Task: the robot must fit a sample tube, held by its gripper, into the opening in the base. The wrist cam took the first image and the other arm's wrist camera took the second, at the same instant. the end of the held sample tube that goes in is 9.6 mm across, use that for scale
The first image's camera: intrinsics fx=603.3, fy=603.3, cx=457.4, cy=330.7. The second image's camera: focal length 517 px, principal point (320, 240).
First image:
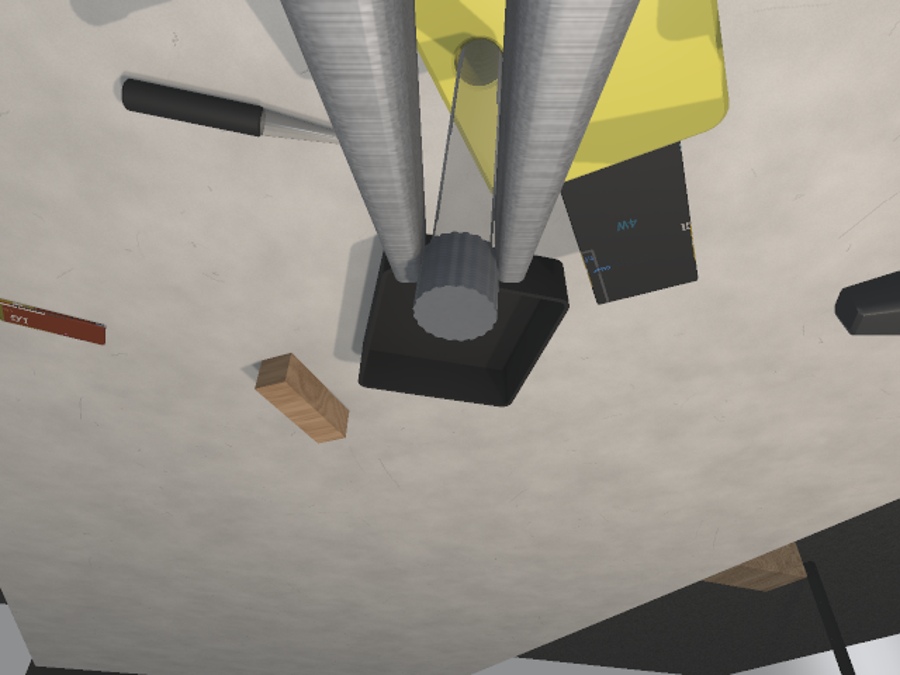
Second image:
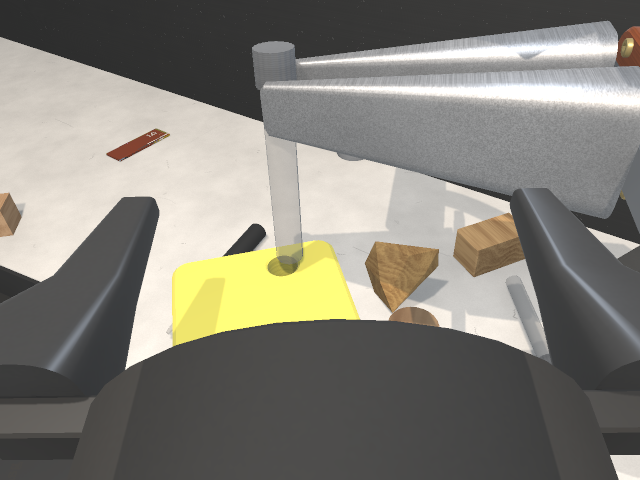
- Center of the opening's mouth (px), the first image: (479, 64)
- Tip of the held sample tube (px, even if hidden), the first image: (480, 59)
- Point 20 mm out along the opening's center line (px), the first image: (481, 111)
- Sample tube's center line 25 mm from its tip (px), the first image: (474, 122)
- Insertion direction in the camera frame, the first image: [0.00, -0.77, 0.63]
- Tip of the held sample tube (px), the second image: (290, 256)
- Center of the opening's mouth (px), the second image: (282, 264)
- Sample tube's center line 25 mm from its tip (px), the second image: (285, 198)
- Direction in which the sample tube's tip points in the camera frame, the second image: [0.03, 0.81, 0.58]
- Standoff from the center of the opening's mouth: 4 mm
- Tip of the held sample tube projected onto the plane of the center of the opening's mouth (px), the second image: (291, 265)
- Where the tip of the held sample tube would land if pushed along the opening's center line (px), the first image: (480, 49)

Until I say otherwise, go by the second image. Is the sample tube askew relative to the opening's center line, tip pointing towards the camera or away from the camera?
Towards

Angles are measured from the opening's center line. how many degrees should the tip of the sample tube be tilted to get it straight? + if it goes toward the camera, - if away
-4°

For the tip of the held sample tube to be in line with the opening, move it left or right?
Left

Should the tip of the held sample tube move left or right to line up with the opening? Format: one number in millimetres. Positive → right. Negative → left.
-3

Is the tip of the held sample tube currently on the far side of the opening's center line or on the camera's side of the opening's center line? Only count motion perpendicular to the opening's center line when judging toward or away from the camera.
Camera's side

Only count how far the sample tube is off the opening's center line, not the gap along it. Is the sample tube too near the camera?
Yes

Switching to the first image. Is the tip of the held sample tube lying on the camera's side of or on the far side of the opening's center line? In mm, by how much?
3 mm to the camera's side

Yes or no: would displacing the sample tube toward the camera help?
No
